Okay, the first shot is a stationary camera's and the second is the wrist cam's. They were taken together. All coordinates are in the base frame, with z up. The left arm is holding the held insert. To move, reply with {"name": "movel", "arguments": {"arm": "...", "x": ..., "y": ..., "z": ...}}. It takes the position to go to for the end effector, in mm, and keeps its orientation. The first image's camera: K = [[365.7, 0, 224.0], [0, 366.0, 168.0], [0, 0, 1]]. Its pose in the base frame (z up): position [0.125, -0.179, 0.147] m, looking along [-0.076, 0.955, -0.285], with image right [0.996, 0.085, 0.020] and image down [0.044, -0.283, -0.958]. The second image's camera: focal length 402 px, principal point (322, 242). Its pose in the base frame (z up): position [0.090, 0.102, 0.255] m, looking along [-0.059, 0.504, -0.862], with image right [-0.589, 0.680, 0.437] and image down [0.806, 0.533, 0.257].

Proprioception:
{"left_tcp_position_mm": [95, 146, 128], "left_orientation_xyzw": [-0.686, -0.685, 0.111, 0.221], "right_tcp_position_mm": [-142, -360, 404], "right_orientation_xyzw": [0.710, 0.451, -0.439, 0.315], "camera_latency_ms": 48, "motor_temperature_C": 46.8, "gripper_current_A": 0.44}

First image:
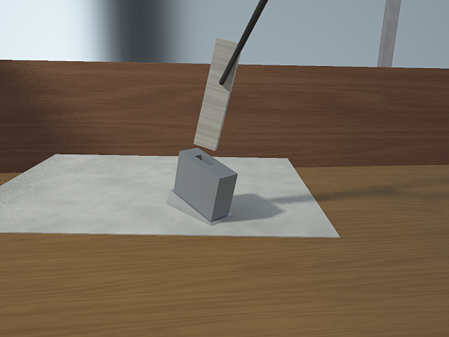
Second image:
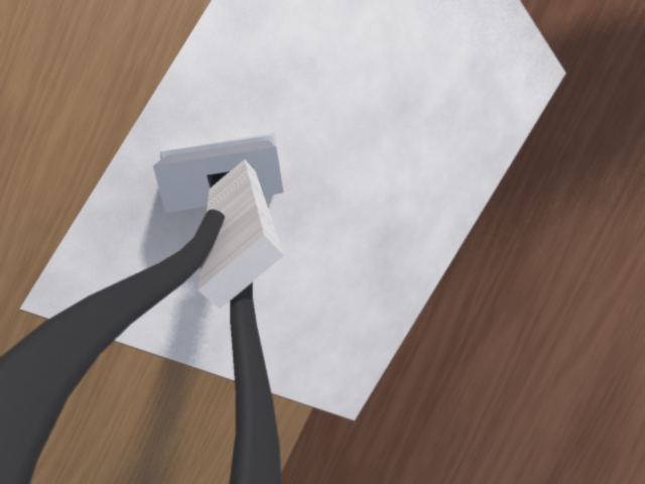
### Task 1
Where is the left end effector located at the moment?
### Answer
[95, 146, 128]

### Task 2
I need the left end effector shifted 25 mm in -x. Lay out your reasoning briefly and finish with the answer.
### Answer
Now at [95, 146, 128]
Move by [-25, 0, 0]
x: 95 - 25 = 70
y: 146 + 0 = 146
z: 128 + 0 = 128
Final answer: {"name": "movel", "arguments": {"arm": "left", "x": 70, "y": 146, "z": 128}}
